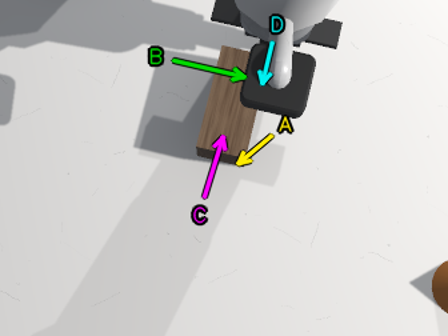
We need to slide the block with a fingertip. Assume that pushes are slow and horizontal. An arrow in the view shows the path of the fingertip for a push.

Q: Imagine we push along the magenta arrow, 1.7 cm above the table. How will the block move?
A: It slides along with almost no turn.
